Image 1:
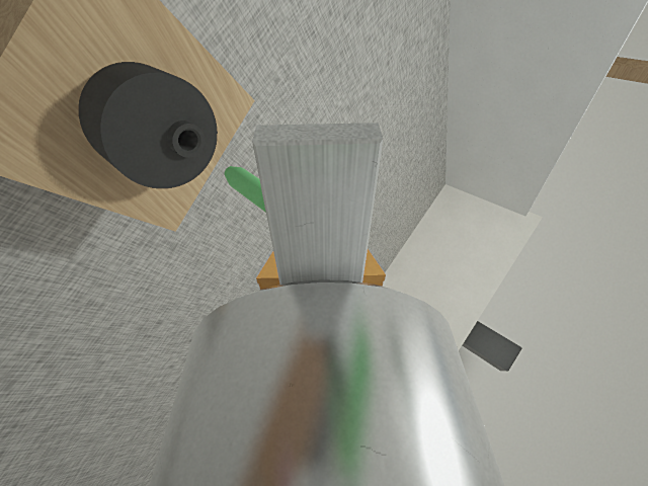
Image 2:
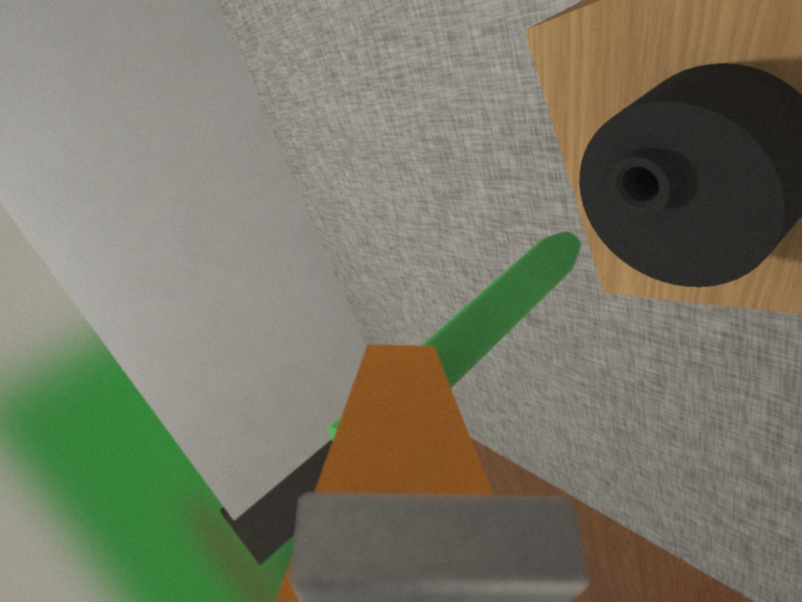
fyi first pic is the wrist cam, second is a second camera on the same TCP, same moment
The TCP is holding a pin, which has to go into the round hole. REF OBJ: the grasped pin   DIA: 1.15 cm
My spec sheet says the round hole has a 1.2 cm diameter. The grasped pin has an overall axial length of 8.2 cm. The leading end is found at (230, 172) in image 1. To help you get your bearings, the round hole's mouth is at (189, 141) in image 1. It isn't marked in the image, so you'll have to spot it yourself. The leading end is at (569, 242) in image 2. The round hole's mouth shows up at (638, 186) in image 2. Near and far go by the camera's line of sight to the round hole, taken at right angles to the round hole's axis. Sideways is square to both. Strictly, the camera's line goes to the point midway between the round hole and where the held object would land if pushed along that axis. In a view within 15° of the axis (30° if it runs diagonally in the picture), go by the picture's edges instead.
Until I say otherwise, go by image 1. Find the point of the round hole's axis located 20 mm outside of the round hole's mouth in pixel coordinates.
(208, 152)

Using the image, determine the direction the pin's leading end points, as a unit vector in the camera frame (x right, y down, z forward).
[-0.71, -0.51, 0.49]

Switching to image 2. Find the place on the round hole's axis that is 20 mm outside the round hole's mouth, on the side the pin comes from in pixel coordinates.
(602, 216)

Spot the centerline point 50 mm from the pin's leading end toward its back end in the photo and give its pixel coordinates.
(450, 353)

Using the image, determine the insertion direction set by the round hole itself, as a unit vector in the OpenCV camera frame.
[0.72, -0.53, 0.44]

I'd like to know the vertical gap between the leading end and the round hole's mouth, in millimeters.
40.2 mm

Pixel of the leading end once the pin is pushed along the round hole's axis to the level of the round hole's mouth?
(646, 177)

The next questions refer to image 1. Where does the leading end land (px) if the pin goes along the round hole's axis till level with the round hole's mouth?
(190, 148)

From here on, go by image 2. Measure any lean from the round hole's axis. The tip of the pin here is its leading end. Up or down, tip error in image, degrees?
Up 2°

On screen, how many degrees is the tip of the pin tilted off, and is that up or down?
2°, up

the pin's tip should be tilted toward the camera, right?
yes

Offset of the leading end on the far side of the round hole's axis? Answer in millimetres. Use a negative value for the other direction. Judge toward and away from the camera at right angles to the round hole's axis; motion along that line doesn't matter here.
-4.3

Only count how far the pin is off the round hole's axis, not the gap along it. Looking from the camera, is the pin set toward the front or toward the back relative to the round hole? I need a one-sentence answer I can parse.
It is set toward the front.
